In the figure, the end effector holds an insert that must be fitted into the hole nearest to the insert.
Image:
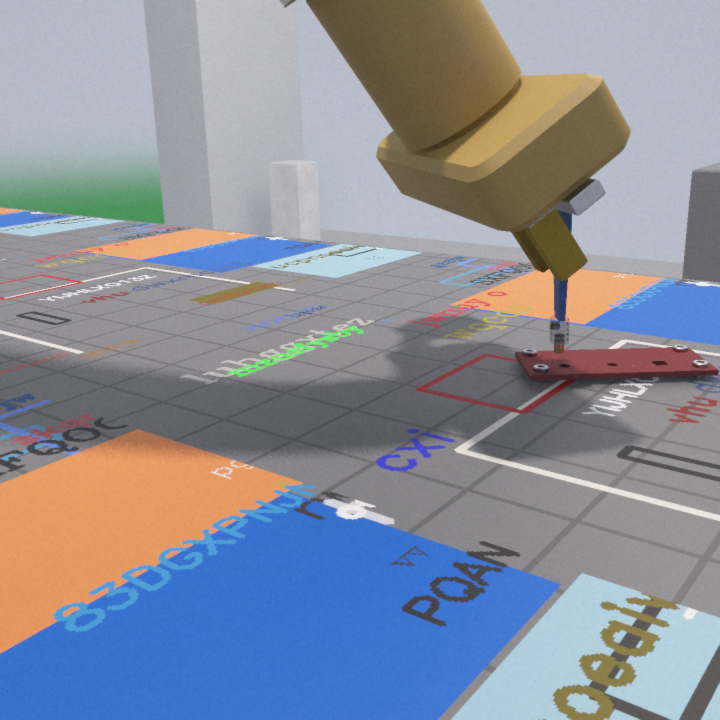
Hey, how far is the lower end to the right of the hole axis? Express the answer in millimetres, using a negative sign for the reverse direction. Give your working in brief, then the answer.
Lower end at (559, 352), hole at (564, 365)
Gap along the axis ≈ 6.2 mm
Pushed straight in, it lands at (558, 366)
Its miss has a component of 6.1 px to the left
Scale that way ≈ 2.41 px/mm
Offset = 6.1 / 2.41 = 2.5 mm
Final answer: -2.5

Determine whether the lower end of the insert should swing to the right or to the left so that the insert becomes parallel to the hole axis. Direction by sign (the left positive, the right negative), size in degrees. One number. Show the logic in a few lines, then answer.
Lower end at (559, 352)
50 mm back along its center line: (561, 234)
If it were straight, that would be at (564, 234)
The difference has a component of 3.2 px to the left
At about 2.54 px/mm, that's 3.2 / 2.54 = 1.3 mm
Its back end leans asin(1.3 / 50) = 1° that way, so its lower end points to the right
Final answer: 1

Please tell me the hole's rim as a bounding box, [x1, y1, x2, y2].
[558, 364, 570, 367]

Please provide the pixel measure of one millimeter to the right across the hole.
2.4

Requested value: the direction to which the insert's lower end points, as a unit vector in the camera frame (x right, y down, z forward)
[0.05, 0.95, 0.32]

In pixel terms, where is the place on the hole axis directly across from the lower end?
(565, 351)
